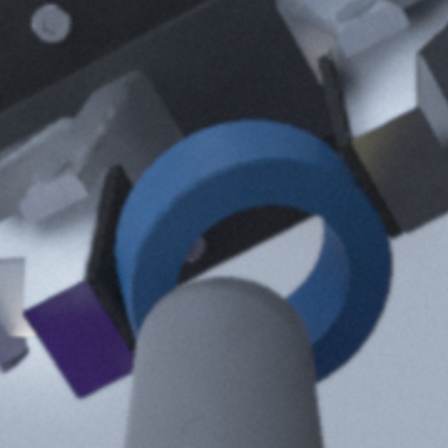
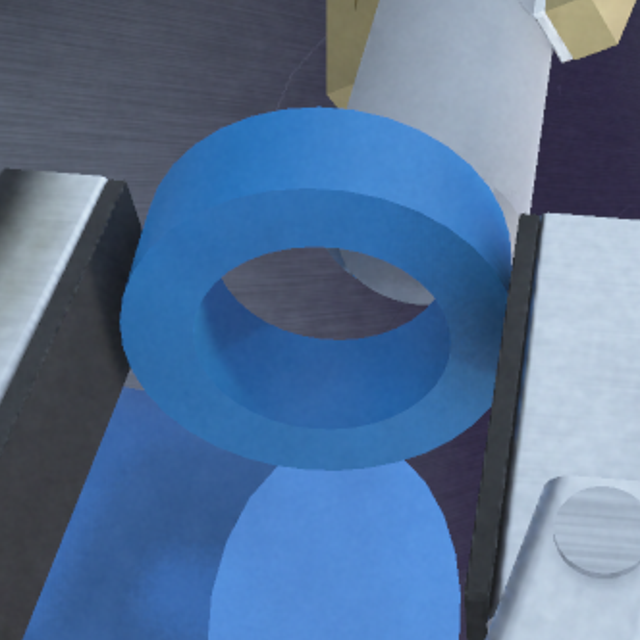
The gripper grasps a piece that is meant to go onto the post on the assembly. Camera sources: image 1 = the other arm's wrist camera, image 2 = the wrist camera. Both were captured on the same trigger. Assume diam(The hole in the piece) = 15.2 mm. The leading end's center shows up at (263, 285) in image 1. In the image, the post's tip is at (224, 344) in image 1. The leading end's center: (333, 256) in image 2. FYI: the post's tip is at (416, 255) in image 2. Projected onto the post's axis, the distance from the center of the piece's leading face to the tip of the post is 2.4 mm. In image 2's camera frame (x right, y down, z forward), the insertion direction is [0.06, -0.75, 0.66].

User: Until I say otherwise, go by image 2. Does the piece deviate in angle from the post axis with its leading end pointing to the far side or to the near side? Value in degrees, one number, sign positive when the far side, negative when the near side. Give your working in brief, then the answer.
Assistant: Leading end at (333, 256)
10 mm back along its center line: (322, 362)
If it were straight, that would be at (299, 376)
The difference has a component of 16.3 px to the near side
At about 9.73 px/mm, that's 16.3 / 9.73 = 1.7 mm
Its back end leans asin(1.7 / 10) = 10° that way, so its leading end points to the far side
So: +10

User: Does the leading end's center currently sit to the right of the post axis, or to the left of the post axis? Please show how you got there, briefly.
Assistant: Leading end at (333, 256), post at (416, 255)
Gap along the axis ≈ 2.4 mm
Pushed straight on, it lands at (340, 229)
Its miss has a component of 79.5 px left
Scale that way ≈ 15.07 px/mm
Offset = 79.5 / 15.07 = 5.3 mm
So: left

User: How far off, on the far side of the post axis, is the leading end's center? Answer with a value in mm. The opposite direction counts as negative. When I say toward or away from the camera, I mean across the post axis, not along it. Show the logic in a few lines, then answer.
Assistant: Image 2: leading end at (333, 256), post at (416, 255)
Image 1: leading end at (263, 285), post at (224, 344)
Let g be the gap along the axis, d the offset away from image 2's camera, and s the offset to the right in image 2
s ≈ -5.3 mm
In image 2 it looks 1.2 mm out along the axis: 0.75 g + 0.67 d + 0.03 s = 1.2
In image 1 it looks 4.8 mm out along the axis: 0.5 g - 0.63 d - 0.59 s = 4.8
Solving: g = 2.4 mm, d = -0.7 mm
So: -0.7

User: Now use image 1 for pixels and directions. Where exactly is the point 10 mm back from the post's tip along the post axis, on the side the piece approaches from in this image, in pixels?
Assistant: (224, 287)

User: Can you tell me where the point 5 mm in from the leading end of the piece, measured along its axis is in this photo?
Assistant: (251, 257)

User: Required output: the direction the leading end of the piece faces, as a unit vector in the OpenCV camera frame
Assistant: [0.20, 0.27, -0.94]

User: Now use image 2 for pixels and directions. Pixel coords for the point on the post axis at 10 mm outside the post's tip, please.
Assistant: (391, 370)

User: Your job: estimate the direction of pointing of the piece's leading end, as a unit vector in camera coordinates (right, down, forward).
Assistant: [-0.10, -0.66, 0.74]

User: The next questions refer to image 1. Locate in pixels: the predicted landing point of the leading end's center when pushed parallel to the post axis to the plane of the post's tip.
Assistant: (264, 299)
